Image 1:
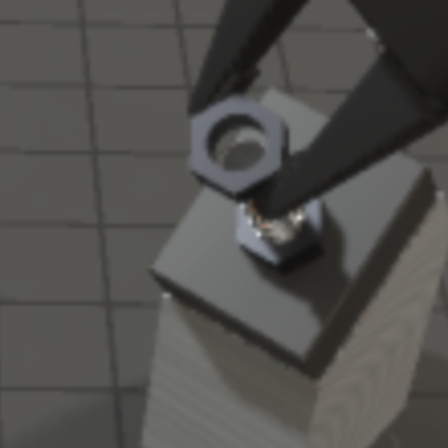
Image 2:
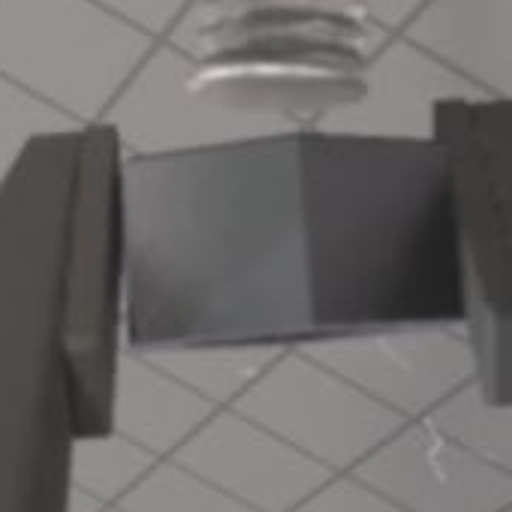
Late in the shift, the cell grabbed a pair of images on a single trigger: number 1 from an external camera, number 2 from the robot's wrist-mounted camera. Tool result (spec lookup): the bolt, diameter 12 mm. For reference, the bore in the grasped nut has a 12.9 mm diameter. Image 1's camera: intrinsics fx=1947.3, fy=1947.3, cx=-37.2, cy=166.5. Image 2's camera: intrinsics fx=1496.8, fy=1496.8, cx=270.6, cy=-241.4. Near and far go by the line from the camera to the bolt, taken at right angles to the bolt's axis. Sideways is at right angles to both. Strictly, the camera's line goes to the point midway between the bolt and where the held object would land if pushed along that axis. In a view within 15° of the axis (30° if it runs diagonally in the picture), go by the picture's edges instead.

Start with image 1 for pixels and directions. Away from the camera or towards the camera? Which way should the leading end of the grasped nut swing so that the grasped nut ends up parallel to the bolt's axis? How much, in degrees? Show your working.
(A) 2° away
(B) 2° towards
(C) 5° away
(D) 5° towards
Leading end at (243, 156)
10 mm back along its center line: (236, 142)
If it were straight, that would be at (233, 139)
The difference has a component of 4.0 px towards the camera
At about 4.34 px/mm, that's 4.0 / 4.34 = 0.9 mm
Its back end leans asin(0.9 / 10) = 5° that way, so its leading end points away from the camera
Answer: D
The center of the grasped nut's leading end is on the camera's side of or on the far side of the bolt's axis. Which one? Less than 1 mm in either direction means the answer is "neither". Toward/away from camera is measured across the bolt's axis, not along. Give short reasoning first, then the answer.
Image 1: leading end at (243, 156), bolt at (246, 163)
Image 2: leading end at (277, 162), bolt at (278, 95)
Let g be the gap along the axis, d the offset away from image 1's camera, and s the offset to the right in image 1
s ≈ 0.3 mm
In image 1 it looks 1.7 mm out along the axis: 0.4 g + 0.92 d = 1.7
In image 2 it looks 4.1 mm out along the axis: 0.98 g - 0.01 d - 0.19 s = 4.1
Solving: g = 4.2 mm, d = 0.0 mm
Answer: neither
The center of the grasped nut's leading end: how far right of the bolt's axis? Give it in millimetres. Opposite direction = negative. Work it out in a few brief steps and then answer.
Leading end at (243, 156), bolt at (246, 163)
Gap along the axis ≈ 4.2 mm
Pushed straight on, it lands at (247, 163)
Its miss has a component of 1.2 px right
Scale that way ≈ 4.65 px/mm
Offset = 1.2 / 4.65 = 0.3 mm
Answer: 0.3
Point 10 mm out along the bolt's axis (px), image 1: (237, 147)
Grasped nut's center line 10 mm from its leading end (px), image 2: (290, 334)
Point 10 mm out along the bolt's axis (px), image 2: (275, 261)
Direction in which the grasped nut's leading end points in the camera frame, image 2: [-0.07, -0.91, 0.40]
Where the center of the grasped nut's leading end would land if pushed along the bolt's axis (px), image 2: (278, 95)
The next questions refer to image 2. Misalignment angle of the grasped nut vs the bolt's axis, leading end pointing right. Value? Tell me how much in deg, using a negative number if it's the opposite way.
-5
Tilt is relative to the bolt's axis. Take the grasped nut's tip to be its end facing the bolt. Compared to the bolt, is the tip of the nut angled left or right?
Left.
